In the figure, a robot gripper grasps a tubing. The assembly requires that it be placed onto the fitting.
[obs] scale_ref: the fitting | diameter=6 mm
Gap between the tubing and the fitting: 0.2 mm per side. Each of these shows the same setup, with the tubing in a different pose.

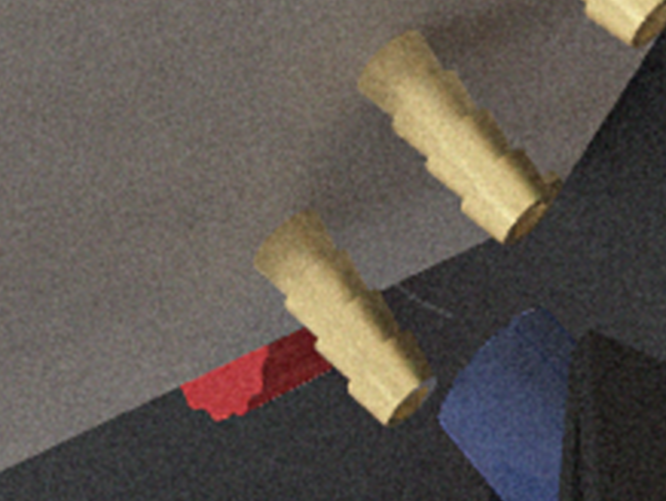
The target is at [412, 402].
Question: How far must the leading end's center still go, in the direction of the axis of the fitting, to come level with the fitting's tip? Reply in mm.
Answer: 0.4 mm

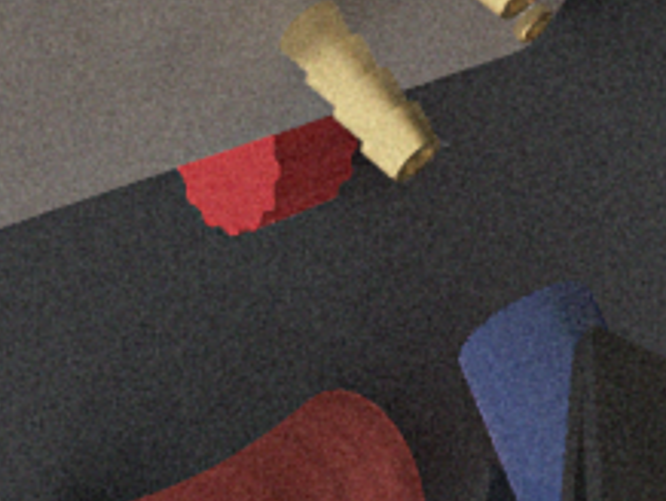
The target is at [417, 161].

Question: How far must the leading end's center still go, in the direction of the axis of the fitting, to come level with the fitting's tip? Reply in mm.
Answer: 15.5 mm

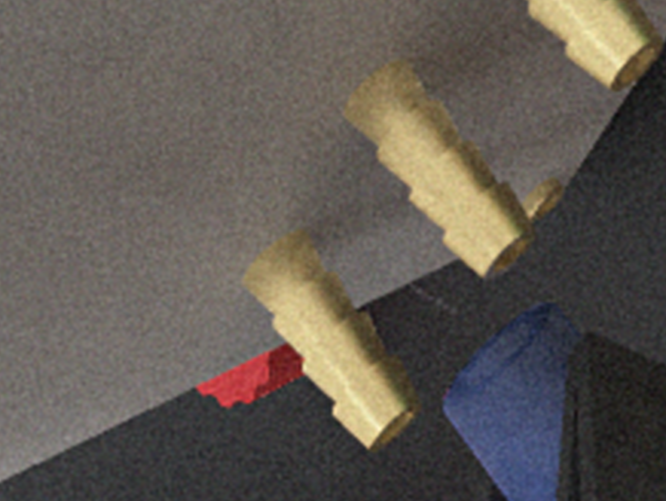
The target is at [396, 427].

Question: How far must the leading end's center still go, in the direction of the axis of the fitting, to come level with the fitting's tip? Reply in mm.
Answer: 0.2 mm

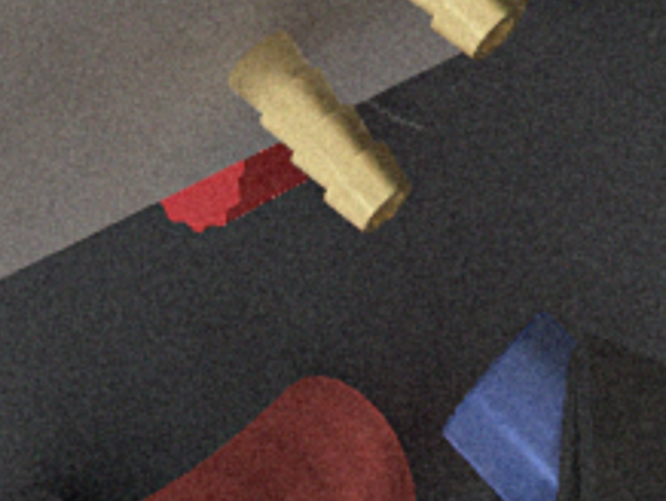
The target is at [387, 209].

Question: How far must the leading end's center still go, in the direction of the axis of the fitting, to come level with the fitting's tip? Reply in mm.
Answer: 12.3 mm

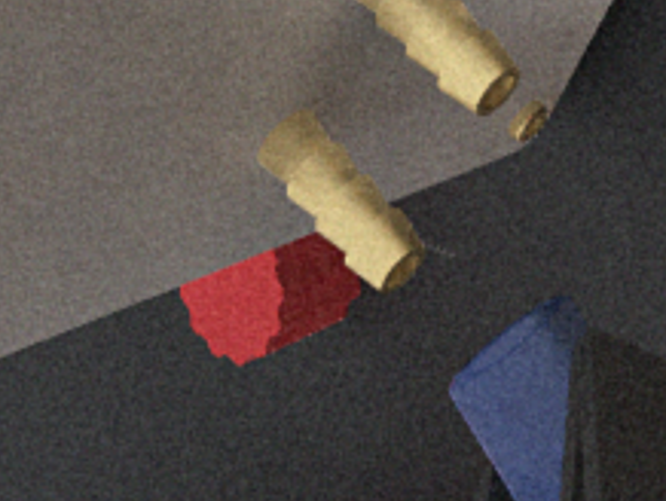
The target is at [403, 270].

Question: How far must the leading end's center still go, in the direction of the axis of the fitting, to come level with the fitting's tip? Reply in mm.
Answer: 10.8 mm

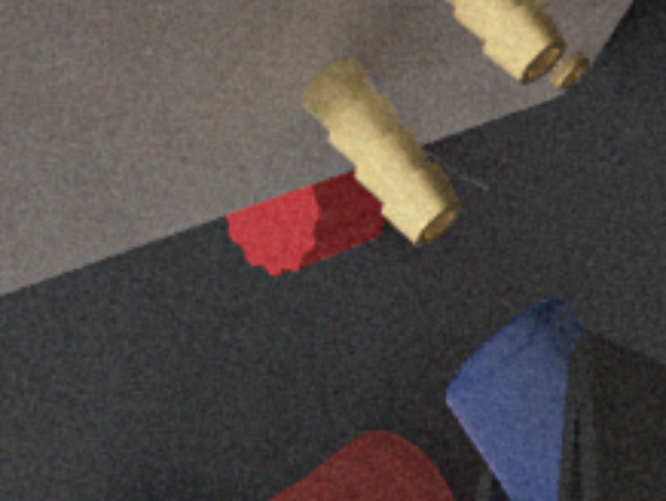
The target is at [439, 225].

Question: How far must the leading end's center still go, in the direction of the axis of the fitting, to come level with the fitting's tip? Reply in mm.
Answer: 11.1 mm

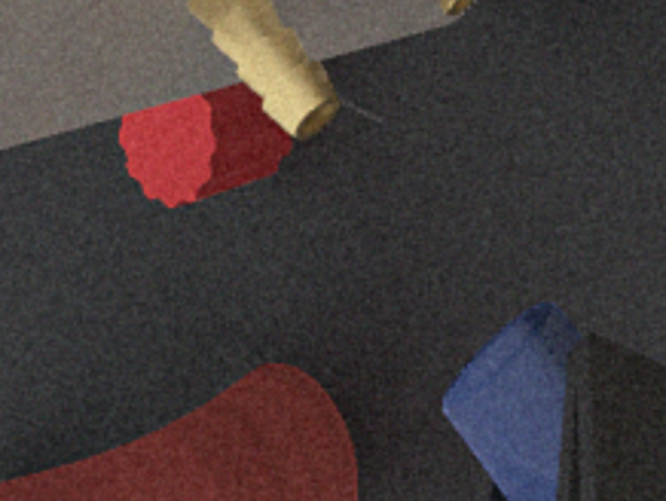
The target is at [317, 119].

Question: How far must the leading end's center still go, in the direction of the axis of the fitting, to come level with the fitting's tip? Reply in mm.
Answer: 24.6 mm

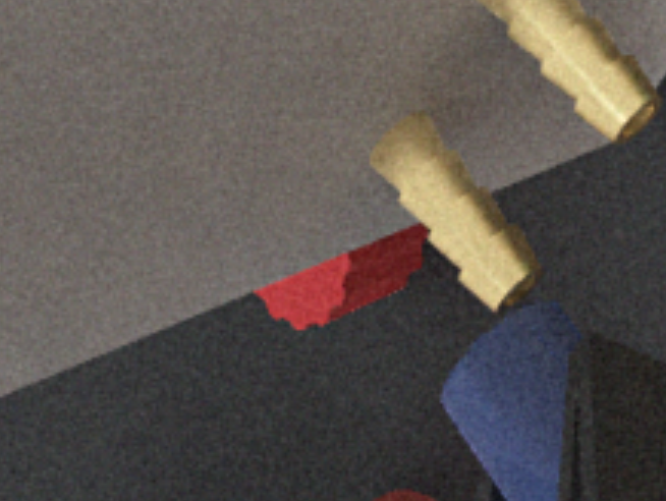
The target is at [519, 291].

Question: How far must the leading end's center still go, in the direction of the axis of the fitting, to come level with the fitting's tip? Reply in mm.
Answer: 1.5 mm
